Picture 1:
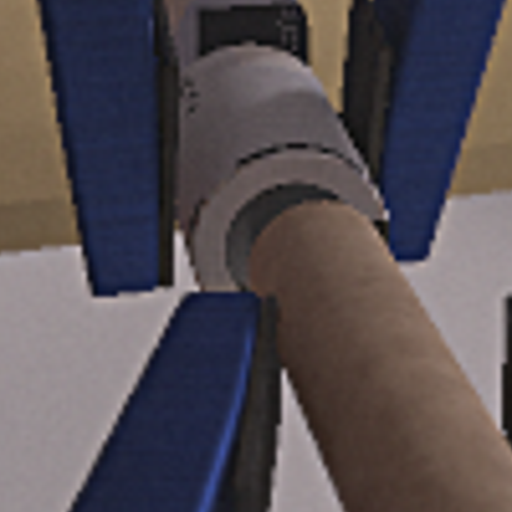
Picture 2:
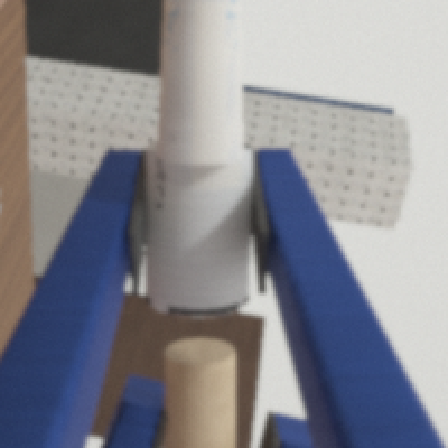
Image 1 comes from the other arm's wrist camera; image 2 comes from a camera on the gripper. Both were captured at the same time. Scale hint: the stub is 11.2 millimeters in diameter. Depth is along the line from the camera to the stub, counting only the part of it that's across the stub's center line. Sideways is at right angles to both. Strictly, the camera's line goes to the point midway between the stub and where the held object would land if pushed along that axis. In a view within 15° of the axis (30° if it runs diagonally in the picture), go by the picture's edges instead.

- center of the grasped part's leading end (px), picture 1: (291, 244)
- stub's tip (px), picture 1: (316, 265)
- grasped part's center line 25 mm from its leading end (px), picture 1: (243, 126)
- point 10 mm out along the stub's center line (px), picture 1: (290, 216)
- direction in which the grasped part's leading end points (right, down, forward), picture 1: [0.24, 0.32, -0.92]
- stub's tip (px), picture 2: (199, 351)
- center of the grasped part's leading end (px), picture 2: (197, 298)
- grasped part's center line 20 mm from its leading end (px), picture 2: (199, 175)
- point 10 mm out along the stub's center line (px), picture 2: (199, 288)
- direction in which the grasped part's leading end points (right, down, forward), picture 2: [-0.02, 1.00, 0.02]
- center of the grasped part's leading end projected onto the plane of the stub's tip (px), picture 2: (197, 347)
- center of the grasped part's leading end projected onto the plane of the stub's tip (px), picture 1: (311, 284)

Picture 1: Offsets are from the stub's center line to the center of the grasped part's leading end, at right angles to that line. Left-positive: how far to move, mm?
-1 mm

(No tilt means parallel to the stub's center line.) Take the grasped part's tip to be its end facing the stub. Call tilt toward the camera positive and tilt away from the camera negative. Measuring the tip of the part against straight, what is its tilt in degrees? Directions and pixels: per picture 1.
-2°

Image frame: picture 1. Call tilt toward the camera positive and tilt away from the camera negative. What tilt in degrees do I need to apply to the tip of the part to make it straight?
+2°

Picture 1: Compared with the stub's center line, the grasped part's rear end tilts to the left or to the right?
right

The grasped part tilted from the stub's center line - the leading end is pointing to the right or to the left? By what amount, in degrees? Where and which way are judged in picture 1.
2 degrees left

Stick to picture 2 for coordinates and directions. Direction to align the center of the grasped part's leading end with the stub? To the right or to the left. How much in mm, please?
0 mm

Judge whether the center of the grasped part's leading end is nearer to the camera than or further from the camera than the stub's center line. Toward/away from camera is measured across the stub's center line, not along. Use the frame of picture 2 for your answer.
further

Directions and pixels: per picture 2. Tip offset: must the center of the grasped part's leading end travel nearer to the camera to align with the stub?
yes
